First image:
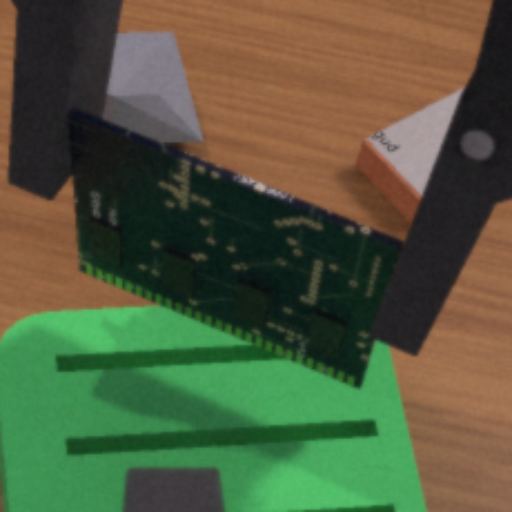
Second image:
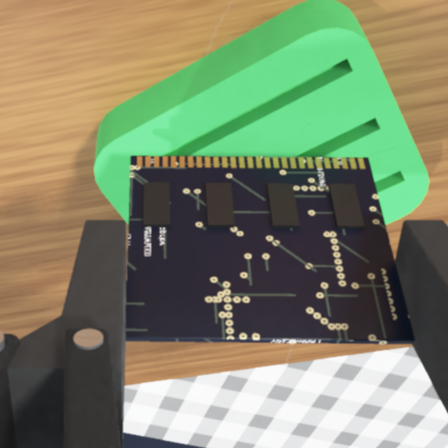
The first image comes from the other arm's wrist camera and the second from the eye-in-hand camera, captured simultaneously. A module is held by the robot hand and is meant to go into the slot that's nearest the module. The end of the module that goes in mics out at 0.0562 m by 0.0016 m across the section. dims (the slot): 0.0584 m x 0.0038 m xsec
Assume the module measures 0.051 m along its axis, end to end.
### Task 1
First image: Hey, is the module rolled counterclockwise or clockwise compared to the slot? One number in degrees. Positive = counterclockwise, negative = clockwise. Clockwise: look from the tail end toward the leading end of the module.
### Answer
-32
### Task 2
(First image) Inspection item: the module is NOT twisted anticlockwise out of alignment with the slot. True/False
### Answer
True
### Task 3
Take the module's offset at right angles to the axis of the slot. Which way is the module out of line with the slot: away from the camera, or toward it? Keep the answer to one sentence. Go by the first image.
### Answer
It is out of line toward the camera.
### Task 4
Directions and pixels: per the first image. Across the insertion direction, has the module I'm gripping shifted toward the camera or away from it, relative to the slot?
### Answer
It has shifted toward the camera.
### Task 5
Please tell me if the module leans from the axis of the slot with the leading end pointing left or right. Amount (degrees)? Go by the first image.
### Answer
Right, 3°
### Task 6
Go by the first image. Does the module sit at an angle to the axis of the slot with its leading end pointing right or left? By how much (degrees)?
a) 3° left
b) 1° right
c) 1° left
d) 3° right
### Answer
d
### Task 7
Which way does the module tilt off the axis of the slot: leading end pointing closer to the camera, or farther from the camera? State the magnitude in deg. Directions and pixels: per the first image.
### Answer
Farther, 10°
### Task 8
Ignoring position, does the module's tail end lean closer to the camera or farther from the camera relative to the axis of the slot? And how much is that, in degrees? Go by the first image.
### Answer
Closer, 10°
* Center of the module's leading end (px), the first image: x=219, y=326
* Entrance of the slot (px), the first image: x=209, y=355
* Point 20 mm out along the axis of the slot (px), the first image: x=222, y=290
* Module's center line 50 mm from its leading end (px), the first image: x=232, y=179
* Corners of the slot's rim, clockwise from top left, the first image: x=55, y=355, x=357, y=338, x=360, y=354, x=57, y=372
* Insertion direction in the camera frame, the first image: [-0.06, 0.47, 0.88]
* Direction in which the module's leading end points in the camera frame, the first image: [0.03, 0.32, 0.95]
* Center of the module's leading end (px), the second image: x=248, y=158
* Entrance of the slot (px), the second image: x=238, y=122
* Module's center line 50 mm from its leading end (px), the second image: x=268, y=336
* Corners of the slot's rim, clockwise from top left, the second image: x=135, y=169, x=347, y=58, x=353, y=71, x=143, y=179
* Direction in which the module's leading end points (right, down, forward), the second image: [0.01, -0.79, 0.62]
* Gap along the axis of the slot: 13 mm
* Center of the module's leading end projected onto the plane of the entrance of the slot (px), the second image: x=243, y=130
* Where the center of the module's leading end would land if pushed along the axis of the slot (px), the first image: x=211, y=366
